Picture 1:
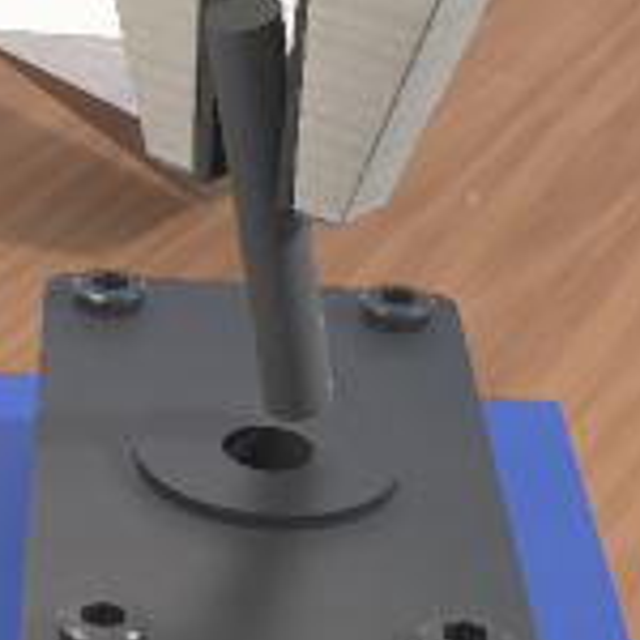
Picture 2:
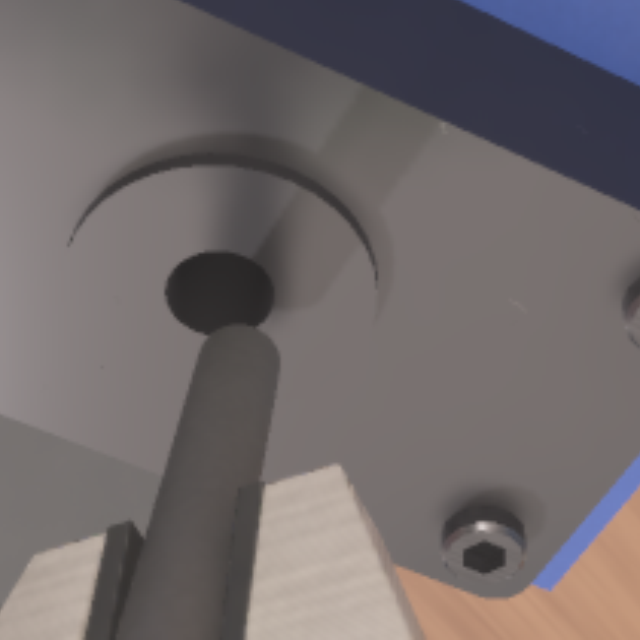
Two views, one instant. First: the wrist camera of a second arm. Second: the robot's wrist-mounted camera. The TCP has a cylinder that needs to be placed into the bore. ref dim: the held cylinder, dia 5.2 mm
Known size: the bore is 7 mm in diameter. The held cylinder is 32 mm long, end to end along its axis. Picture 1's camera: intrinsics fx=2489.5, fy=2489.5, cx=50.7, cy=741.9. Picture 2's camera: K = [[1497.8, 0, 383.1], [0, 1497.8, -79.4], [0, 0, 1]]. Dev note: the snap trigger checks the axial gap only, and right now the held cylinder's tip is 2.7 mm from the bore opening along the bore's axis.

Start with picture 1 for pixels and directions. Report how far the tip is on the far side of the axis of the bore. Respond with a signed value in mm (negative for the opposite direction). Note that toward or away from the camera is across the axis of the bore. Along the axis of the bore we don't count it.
3
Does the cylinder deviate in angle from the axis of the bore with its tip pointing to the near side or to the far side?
far side
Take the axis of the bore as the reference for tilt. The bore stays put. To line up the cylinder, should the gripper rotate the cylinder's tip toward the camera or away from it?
Rotate the tip 10° toward the camera.
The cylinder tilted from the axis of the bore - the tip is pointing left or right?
right
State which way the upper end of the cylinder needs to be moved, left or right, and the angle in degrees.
Right, 12 degrees
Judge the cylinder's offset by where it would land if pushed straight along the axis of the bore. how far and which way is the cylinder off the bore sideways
2 mm right
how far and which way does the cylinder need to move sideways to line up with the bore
2 mm left
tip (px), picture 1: (298, 400)
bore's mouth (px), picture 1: (268, 448)
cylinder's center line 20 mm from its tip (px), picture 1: (265, 167)
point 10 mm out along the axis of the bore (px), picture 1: (281, 325)
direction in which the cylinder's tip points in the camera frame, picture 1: [0.18, 0.72, 0.67]
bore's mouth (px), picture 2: (220, 294)
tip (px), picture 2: (239, 363)
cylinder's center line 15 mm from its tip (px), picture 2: (206, 500)
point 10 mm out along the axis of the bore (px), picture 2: (202, 411)
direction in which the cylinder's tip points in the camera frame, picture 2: [0.02, -0.20, 0.98]
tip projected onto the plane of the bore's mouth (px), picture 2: (243, 332)
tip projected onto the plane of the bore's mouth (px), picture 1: (295, 432)
